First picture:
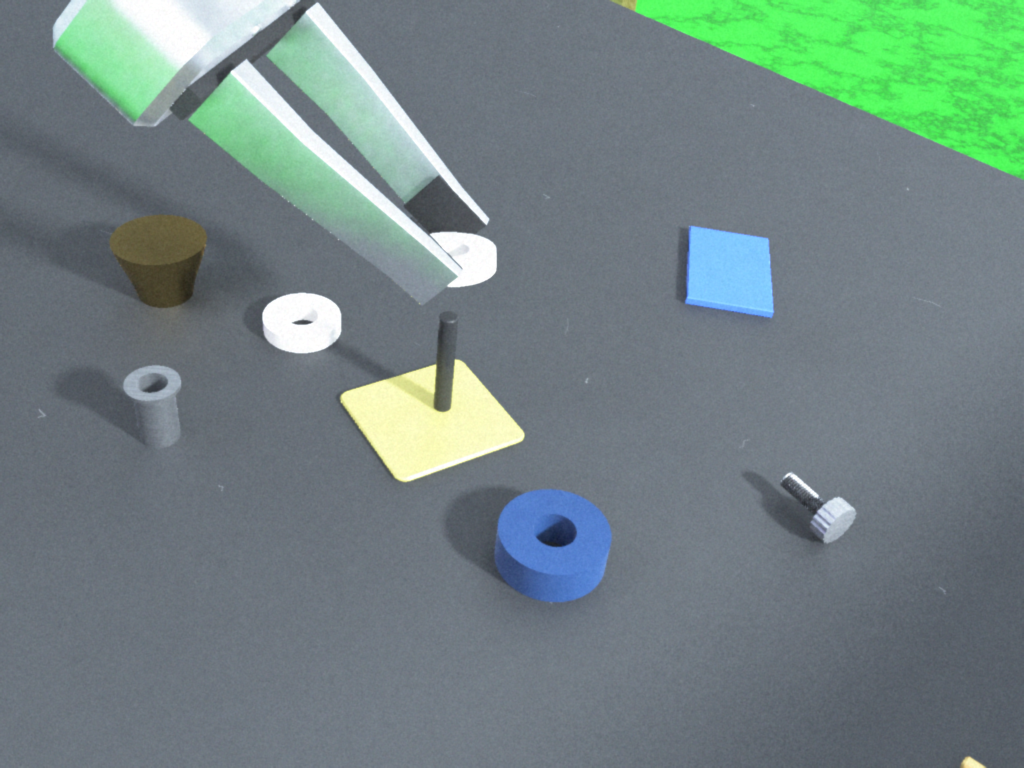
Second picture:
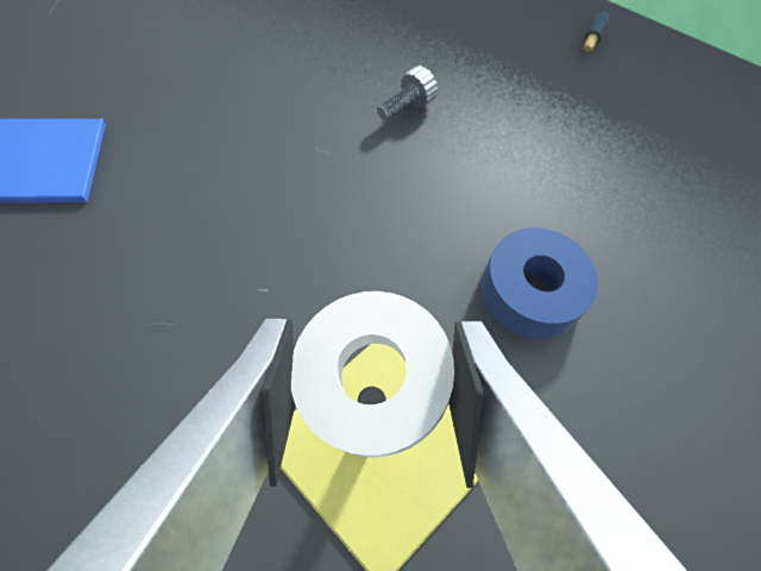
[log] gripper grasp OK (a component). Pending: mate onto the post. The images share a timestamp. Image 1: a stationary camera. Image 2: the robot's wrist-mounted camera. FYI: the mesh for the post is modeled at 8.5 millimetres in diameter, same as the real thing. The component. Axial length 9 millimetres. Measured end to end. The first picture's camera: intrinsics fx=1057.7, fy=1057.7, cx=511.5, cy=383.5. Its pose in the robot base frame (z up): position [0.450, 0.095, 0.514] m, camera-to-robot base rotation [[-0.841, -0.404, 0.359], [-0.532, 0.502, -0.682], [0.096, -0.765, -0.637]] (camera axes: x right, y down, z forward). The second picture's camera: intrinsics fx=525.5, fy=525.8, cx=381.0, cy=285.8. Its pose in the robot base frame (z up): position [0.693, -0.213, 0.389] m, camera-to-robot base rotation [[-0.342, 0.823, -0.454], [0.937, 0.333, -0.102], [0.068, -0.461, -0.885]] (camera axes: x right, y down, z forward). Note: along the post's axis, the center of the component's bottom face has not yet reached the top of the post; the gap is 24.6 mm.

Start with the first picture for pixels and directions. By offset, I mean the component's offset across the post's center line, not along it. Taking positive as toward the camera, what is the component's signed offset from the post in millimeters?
-1 mm

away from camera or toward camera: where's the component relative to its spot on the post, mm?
away from camera, 1 mm

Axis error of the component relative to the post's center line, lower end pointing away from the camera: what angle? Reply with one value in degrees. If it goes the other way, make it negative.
-10

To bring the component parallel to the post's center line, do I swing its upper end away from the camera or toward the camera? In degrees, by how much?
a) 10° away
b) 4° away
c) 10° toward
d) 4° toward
c

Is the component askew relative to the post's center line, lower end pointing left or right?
right

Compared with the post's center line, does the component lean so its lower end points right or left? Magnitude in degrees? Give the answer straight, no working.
4° right
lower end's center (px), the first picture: (450, 268)
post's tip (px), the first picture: (448, 316)
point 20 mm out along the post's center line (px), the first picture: (451, 278)
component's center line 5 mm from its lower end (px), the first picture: (450, 257)
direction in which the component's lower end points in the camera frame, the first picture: [-0.02, 0.87, 0.49]
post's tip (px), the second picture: (372, 399)
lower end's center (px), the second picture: (374, 376)
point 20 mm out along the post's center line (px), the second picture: (376, 378)
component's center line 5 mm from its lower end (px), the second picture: (372, 372)
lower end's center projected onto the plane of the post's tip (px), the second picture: (370, 402)
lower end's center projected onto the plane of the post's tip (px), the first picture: (447, 315)
